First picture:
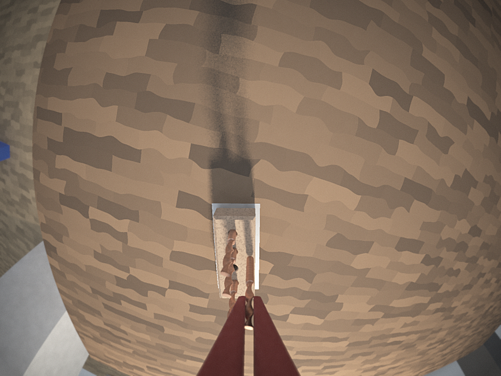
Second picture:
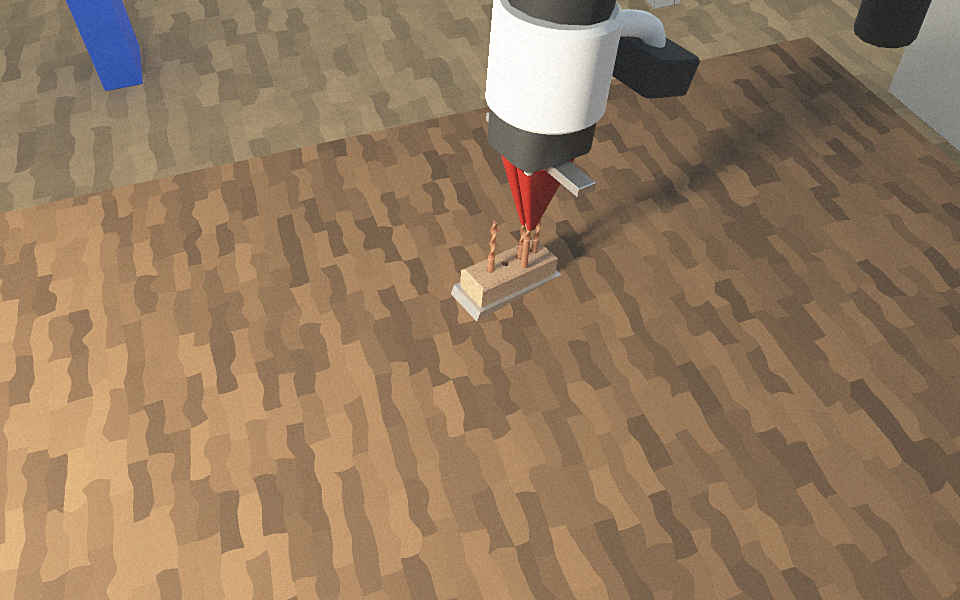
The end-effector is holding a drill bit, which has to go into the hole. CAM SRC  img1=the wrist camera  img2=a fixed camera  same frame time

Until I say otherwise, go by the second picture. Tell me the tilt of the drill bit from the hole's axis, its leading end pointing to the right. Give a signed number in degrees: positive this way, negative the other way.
1
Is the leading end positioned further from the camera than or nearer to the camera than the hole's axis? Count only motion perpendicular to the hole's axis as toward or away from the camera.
Nearer
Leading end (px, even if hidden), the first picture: (250, 258)
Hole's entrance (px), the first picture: (234, 267)
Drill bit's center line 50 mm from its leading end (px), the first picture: (249, 322)
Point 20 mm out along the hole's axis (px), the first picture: (231, 288)
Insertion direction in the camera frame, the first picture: [0.00, -0.23, 0.97]
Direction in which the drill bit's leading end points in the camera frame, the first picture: [0.01, -0.25, 0.97]
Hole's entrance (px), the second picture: (505, 263)
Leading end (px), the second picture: (524, 266)
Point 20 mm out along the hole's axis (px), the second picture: (507, 240)
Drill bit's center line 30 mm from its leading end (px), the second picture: (527, 231)
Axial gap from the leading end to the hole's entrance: 1.1 mm
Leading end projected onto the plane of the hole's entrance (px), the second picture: (523, 267)
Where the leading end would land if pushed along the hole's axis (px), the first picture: (250, 257)
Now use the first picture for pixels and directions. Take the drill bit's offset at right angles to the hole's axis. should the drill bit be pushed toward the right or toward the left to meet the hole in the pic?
toward the left
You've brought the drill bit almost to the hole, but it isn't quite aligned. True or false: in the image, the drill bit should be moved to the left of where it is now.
True
